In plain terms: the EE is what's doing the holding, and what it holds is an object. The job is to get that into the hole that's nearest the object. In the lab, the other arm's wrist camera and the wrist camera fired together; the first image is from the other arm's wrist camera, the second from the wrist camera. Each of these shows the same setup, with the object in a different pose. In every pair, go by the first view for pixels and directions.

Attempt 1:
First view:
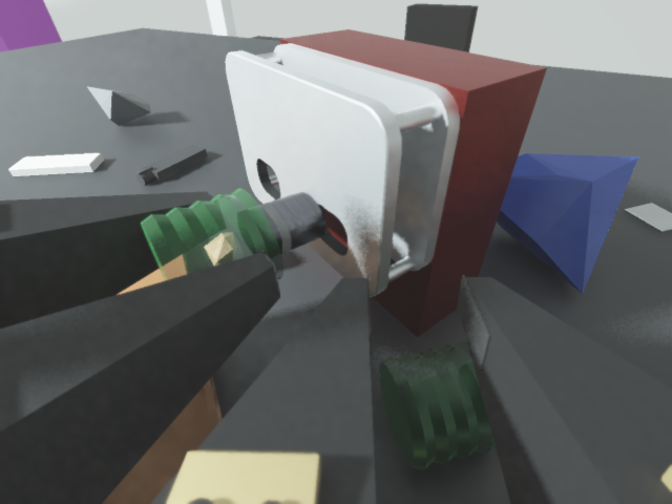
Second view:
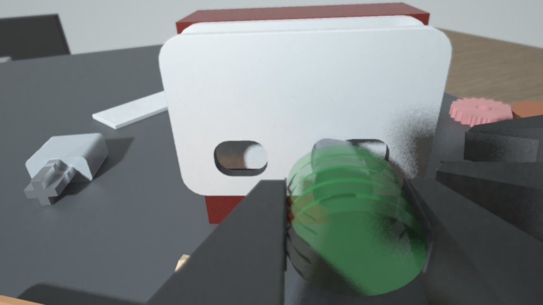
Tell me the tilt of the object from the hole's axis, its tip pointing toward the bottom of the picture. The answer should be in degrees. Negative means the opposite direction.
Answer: +2
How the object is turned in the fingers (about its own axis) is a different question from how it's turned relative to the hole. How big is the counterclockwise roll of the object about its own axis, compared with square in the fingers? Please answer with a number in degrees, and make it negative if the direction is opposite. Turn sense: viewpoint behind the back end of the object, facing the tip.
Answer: -10
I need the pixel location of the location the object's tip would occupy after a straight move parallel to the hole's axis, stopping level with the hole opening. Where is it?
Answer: (314, 213)

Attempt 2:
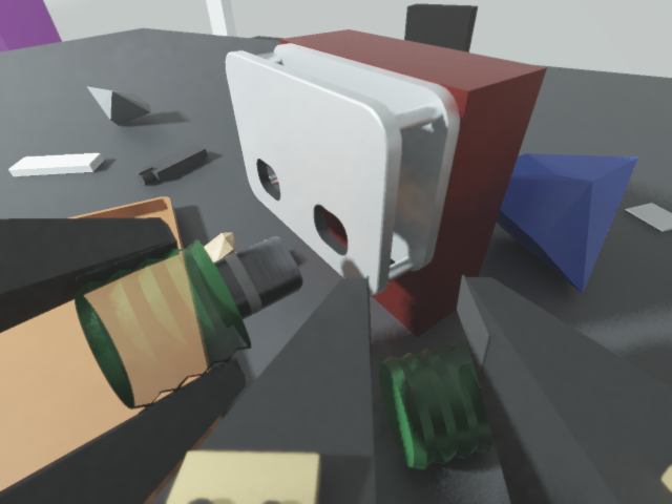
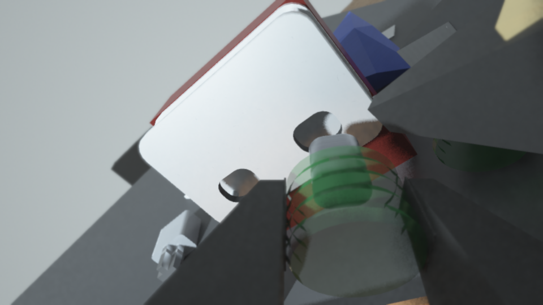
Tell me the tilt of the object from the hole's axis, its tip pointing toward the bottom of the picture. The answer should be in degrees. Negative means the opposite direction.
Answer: 0
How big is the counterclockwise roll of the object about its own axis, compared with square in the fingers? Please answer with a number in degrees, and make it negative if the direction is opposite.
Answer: +8
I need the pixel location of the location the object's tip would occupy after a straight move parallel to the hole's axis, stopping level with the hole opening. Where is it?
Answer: (339, 238)

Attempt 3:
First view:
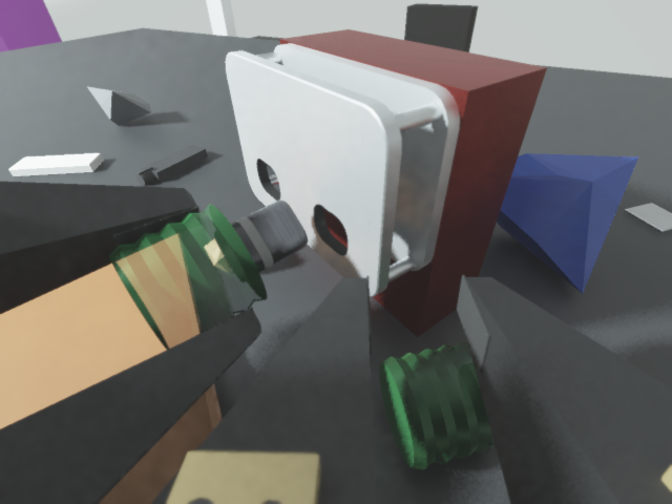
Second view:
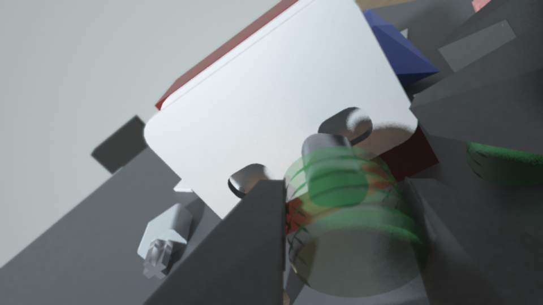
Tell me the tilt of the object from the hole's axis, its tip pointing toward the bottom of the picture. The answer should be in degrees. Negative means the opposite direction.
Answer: -5
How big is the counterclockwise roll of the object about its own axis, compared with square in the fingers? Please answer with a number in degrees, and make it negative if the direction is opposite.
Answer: -9
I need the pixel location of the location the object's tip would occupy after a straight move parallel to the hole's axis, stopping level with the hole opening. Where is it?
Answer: (316, 214)
